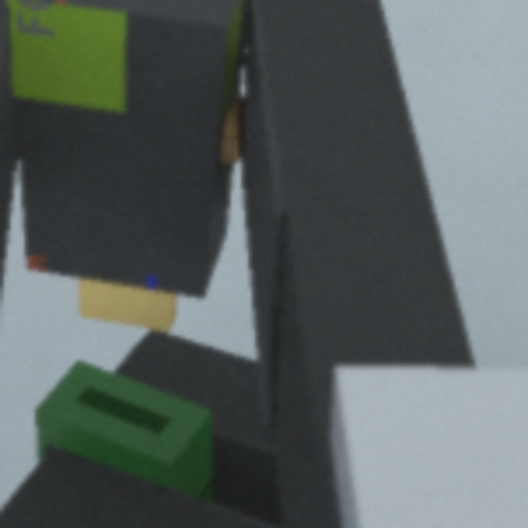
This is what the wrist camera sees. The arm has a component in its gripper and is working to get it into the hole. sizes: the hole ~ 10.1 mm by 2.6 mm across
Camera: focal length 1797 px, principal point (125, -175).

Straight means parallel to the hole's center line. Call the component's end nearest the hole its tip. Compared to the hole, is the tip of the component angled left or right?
Left.

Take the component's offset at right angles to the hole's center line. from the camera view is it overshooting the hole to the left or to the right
to the right

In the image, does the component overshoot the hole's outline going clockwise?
No.

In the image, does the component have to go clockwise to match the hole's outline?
Yes.

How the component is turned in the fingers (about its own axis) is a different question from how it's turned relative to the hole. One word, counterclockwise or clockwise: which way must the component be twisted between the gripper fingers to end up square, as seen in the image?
counterclockwise

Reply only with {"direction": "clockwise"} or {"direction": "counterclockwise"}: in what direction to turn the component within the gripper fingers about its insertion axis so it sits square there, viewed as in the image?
{"direction": "counterclockwise"}

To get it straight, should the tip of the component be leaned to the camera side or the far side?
Lean it 3° to the far side.

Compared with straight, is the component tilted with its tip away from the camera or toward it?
It's tilted with its tip toward the camera.

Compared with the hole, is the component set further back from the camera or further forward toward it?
Further back
